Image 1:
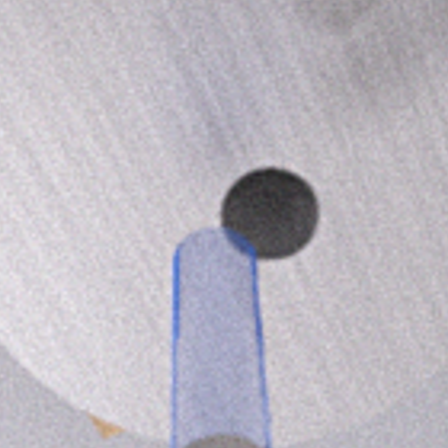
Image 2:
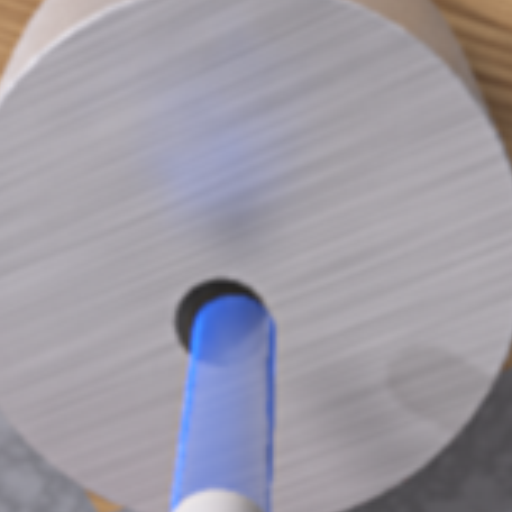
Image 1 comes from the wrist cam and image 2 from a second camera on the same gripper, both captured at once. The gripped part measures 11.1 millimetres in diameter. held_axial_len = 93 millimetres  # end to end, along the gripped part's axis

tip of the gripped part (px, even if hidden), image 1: (214, 262)
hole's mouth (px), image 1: (270, 215)
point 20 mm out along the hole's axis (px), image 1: (273, 281)
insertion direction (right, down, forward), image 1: [0.00, -0.63, 0.78]
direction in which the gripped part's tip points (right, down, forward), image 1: [-0.03, -0.66, 0.75]
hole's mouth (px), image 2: (221, 323)
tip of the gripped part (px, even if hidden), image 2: (235, 330)
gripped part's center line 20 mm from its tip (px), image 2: (229, 407)
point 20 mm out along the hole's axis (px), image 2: (220, 387)
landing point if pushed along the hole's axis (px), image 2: (236, 274)
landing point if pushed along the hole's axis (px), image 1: (215, 202)
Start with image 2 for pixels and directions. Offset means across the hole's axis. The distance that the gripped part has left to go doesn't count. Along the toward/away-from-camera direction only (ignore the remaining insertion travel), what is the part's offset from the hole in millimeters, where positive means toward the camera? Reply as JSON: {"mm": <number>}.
{"mm": 7.7}
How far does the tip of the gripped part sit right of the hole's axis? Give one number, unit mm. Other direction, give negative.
2.0
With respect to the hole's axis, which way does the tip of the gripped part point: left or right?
right
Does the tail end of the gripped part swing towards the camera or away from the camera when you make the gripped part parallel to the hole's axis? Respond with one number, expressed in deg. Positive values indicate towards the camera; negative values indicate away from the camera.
2
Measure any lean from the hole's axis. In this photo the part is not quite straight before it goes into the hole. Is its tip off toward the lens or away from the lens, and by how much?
Toward the lens, 2°
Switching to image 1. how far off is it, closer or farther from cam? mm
closer, 2.0 mm
